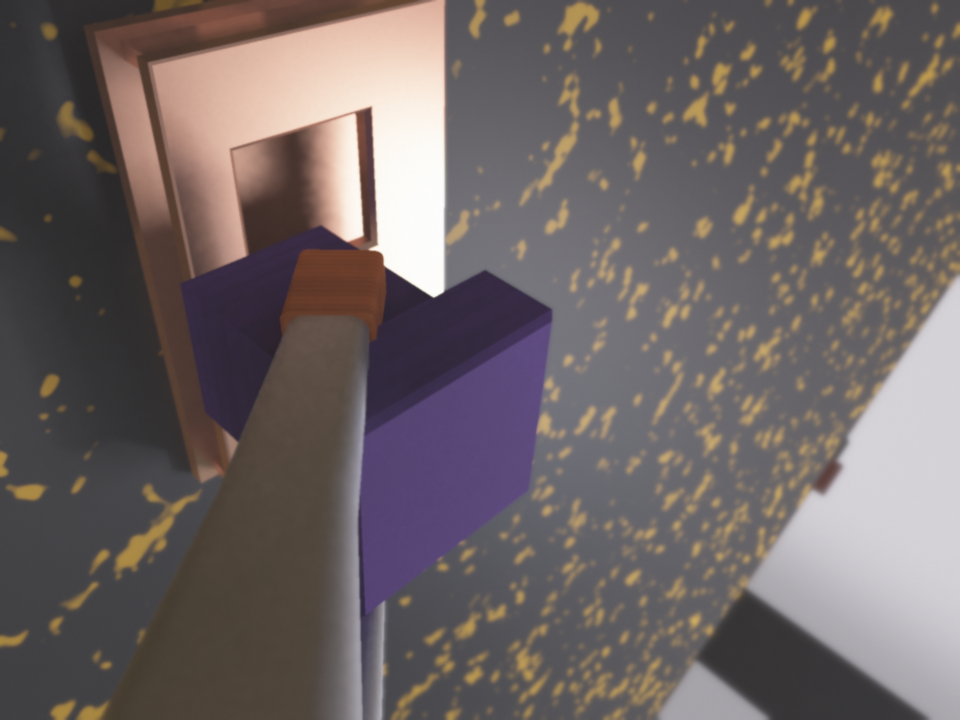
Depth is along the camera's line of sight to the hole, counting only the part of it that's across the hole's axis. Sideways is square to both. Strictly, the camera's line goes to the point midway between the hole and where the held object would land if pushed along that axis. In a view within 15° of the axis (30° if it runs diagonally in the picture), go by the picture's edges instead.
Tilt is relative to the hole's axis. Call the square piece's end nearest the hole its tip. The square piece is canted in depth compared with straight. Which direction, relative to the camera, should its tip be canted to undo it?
Away from the camera

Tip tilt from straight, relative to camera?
3° toward the camera.

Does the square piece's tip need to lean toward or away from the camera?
It needs to lean away from the camera.

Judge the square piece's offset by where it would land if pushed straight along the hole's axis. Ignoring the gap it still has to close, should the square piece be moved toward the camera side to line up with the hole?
No

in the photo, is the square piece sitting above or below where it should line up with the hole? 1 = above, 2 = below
2
